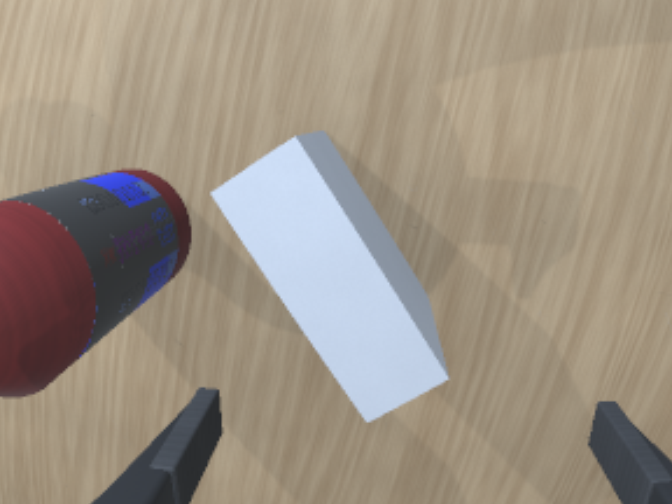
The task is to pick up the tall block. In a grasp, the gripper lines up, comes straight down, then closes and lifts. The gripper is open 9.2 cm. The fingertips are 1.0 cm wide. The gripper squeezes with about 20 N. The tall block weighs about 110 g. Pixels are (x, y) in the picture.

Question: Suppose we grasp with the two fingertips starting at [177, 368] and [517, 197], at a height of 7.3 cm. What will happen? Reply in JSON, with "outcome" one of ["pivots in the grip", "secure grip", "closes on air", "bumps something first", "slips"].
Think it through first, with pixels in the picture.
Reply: Way in: clear.
Between the pads: nothing. They close 0.3 cm short of it.
Answer: {"outcome": "closes on air"}
